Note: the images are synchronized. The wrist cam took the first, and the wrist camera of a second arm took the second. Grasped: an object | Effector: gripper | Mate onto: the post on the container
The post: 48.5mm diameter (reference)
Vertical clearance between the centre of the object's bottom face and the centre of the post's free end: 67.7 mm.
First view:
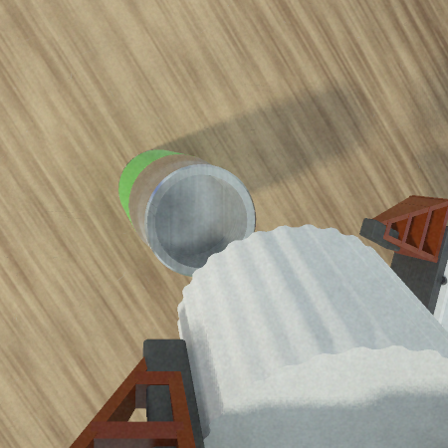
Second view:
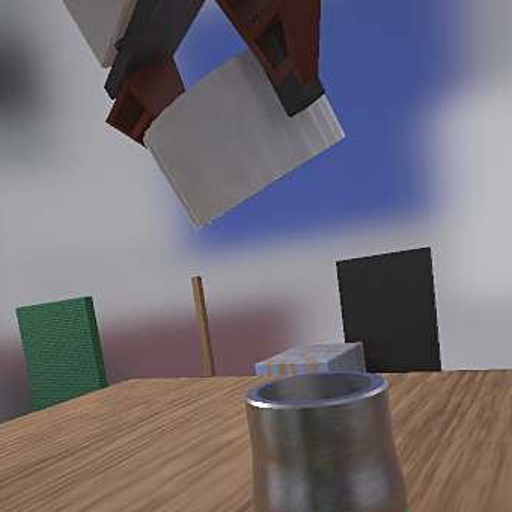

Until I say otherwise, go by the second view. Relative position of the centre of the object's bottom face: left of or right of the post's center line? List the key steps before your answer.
Leading end at x=268, y=185, post at x=313, y=386
Gap along the axis ≈ 67.7 mm
Pushed straight on, it lands at x=294, y=392
Its miss has a component of 19.5 px left
Scale that way ≈ 2.99 px/mm
Offset = 19.5 / 2.99 = 6.5 mm
So: left
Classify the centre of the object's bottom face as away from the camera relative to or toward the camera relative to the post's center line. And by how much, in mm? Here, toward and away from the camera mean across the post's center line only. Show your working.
The second view: leading end at x=268, y=185, post at x=313, y=386
The first view: leading end at x=282, y=311, post at x=201, y=221
Let g be the gap along the axis, d the offset away from the second view's camera, and s the offset to the right in the second view
s ≈ -6.5 mm
In the second view it looks 64.8 mm out along the axis: 0.98 g + 0.22 d = 64.8
In the first view it looks 29.1 mm out along the axis: 0.35 g - 0.93 d - 0.07 s = 29.1
Solving: g = 67.3 mm, d = -5.5 mm
So: 5.5 mm toward
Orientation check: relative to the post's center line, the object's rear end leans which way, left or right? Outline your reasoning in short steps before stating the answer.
Leading end at x=268, y=185
30 mm back along its center line: x=219, y=98
If it were straight, that would be at x=255, y=86
The difference has a component of 36.1 px left
At about 3.27 px/mm, that's 36.1 / 3.27 = 11.0 mm
Its rear end leans asin(11.0 / 30) = 22° that way, so its leading end points right
So: left
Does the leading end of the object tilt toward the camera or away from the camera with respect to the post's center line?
away
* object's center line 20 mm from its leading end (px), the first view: x=317, y=385
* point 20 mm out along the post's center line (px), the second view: x=306, y=328
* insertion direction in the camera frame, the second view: [0.15, 0.98, 0.14]
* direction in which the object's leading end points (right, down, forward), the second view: [0.52, 0.83, 0.20]
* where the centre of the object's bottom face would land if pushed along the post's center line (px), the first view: x=203, y=241
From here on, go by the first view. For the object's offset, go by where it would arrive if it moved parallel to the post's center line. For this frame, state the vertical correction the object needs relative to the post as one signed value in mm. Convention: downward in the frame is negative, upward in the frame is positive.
+8.4 mm
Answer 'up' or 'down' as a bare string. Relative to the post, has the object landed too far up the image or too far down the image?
down
